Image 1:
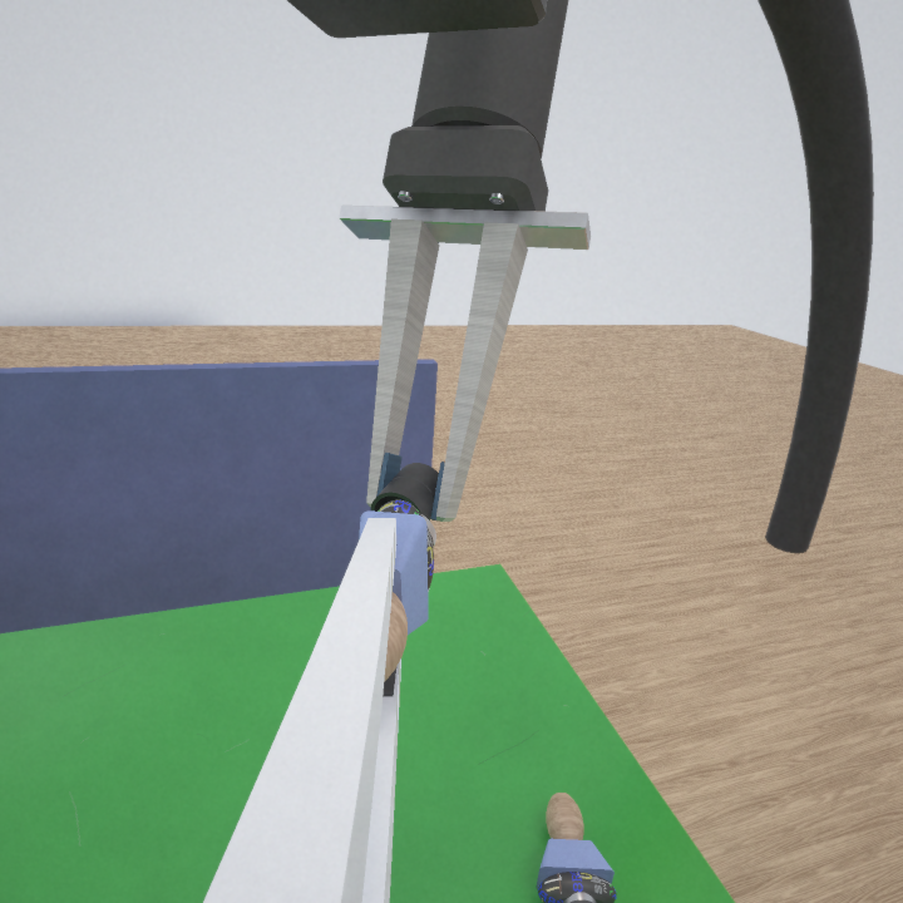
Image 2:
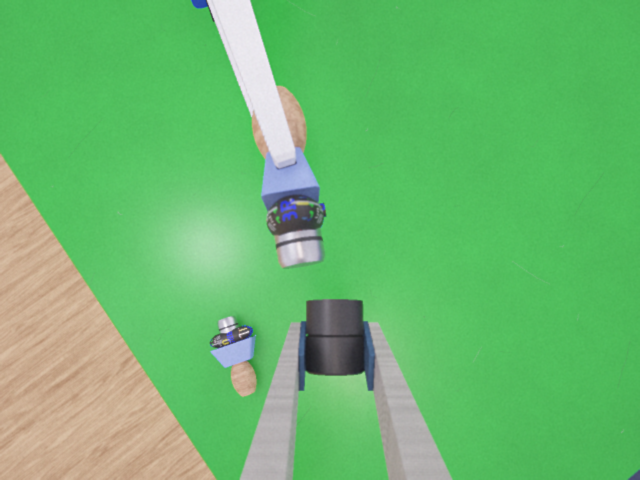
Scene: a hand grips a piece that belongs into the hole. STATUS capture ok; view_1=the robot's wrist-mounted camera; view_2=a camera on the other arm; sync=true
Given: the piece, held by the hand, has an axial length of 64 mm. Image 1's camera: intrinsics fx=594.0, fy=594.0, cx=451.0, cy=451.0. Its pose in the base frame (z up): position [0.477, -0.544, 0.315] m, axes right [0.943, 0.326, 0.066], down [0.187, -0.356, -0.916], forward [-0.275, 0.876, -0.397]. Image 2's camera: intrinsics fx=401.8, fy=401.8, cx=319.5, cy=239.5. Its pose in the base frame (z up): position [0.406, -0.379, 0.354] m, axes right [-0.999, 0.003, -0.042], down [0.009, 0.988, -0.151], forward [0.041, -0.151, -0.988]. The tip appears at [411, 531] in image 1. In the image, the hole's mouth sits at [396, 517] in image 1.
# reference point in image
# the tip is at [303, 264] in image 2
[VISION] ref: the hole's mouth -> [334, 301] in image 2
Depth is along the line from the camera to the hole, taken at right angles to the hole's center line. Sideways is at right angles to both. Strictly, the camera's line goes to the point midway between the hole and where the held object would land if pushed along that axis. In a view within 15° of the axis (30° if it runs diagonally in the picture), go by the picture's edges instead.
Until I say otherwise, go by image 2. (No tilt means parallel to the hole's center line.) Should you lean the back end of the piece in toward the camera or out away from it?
away

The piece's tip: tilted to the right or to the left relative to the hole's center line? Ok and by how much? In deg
10° right

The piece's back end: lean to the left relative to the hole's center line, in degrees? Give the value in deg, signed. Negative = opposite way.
10

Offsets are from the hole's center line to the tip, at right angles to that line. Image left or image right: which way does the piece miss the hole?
Image left

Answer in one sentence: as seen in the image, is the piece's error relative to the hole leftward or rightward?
Its error is leftward.

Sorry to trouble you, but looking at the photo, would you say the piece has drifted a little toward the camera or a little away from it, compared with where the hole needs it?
toward

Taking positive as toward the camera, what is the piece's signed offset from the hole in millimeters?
+5 mm
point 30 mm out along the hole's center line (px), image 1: [356, 568]
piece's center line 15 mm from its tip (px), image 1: [400, 556]
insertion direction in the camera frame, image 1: [0.33, -0.42, 0.85]
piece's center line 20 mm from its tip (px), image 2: [293, 209]
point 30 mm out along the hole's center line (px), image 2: [333, 218]
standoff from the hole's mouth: 12 mm
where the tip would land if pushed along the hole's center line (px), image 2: [302, 300]
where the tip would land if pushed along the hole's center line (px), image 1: [425, 512]

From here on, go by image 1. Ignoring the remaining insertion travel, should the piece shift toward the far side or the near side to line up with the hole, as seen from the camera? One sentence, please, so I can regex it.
It should shift toward the far side.

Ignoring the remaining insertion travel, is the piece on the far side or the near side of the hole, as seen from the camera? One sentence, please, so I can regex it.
It is on the near side.

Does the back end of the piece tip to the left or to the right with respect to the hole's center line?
right

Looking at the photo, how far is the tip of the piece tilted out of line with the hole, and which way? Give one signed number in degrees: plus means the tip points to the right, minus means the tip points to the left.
-7°
